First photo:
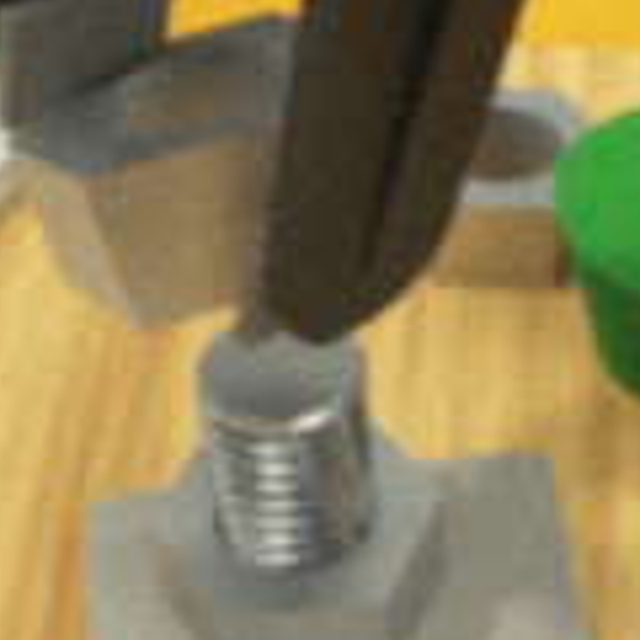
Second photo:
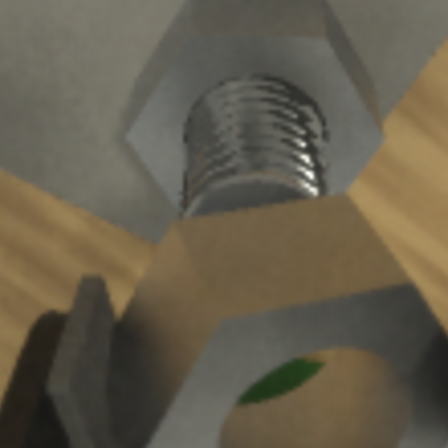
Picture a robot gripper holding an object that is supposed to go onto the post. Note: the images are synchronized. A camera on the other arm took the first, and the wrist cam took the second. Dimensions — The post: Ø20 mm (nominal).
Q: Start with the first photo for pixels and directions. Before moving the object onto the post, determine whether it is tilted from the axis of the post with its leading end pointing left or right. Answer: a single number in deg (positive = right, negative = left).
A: 10.5
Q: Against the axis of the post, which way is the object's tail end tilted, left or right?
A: Left
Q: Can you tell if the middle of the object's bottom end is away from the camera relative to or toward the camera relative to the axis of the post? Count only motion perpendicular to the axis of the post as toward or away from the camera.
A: Toward
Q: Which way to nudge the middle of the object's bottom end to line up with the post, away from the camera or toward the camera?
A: Away
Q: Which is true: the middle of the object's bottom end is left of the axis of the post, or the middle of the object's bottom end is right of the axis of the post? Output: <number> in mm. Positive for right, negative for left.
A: -3
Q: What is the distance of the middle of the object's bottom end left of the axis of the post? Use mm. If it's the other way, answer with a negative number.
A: 3
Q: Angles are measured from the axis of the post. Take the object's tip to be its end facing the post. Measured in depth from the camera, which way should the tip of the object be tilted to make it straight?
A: Away from the camera
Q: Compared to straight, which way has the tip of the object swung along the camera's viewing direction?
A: Toward the camera
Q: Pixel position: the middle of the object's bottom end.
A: [234, 234]
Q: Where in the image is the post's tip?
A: [278, 365]
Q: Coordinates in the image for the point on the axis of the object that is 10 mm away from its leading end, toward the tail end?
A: [204, 149]
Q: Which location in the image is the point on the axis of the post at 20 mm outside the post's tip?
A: [262, 228]
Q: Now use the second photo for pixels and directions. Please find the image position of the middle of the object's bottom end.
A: [260, 331]
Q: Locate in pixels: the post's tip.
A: [257, 241]
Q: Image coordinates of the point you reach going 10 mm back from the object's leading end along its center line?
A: [292, 388]
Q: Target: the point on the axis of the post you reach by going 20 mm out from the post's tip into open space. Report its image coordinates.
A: [260, 347]
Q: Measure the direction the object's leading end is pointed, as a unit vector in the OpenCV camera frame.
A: [-0.46, -0.45, 0.77]
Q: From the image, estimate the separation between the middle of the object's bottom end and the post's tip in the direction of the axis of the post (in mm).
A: 21
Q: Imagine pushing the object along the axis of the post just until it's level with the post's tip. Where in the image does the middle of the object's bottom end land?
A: [257, 219]
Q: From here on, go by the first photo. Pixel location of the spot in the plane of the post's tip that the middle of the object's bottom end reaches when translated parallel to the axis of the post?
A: [254, 378]
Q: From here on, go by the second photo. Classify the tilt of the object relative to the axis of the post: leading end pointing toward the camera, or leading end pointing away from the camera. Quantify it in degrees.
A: 2.2° away
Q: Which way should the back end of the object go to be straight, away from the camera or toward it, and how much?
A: Away from the camera, 2.2 degrees.
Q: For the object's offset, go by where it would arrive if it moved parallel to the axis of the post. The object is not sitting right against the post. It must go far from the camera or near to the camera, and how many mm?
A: Far from the camera, by 3 mm.
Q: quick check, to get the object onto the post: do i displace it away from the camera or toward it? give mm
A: away from the camera, 3 mm
